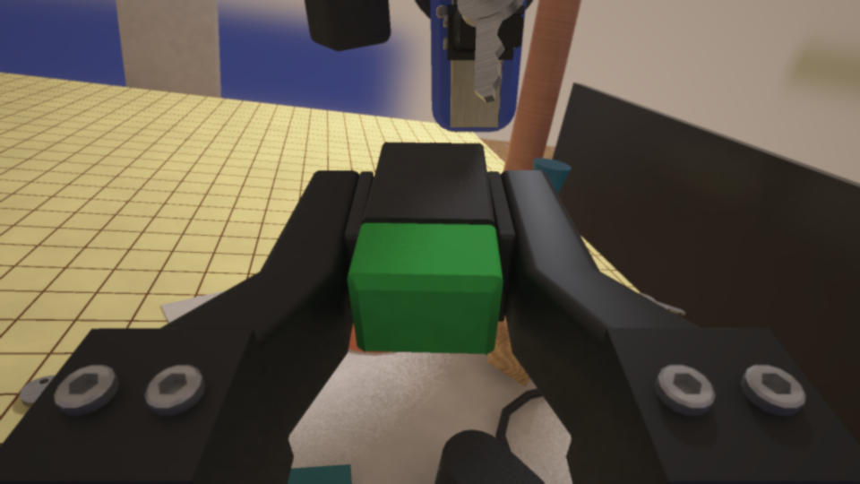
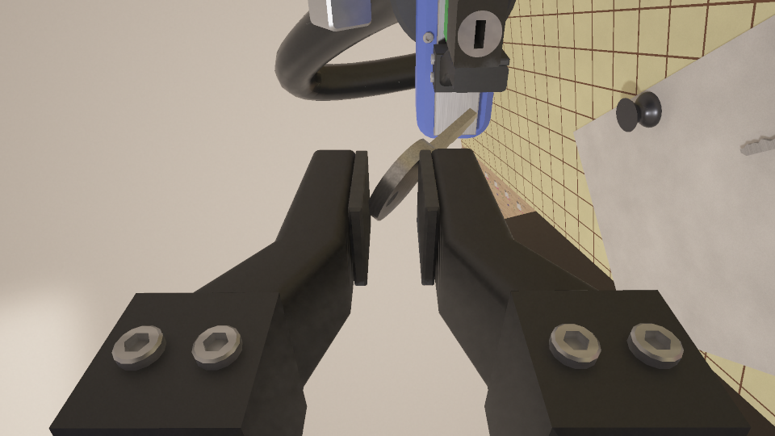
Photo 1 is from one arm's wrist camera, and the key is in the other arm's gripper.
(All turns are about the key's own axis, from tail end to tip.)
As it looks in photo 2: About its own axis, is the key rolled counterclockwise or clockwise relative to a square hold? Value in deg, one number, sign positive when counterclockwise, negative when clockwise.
-23.6

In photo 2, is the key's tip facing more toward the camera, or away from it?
away

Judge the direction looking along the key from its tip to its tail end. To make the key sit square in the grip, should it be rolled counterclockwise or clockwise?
clockwise
